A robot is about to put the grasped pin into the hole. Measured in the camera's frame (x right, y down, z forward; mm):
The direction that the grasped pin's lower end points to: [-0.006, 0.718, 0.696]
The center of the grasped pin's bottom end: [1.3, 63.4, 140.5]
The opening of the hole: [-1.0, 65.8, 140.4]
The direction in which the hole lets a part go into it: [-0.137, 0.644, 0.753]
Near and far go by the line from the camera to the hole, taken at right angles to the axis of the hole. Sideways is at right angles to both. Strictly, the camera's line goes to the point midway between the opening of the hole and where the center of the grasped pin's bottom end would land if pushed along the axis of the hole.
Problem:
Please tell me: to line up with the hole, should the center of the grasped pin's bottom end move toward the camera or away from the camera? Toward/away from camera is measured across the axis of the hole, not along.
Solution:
toward
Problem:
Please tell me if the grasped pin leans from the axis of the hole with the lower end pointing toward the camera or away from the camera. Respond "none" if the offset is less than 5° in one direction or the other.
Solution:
none
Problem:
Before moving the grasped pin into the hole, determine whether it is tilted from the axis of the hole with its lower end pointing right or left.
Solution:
right
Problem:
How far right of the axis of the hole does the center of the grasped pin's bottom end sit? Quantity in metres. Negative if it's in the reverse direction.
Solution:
0.0010
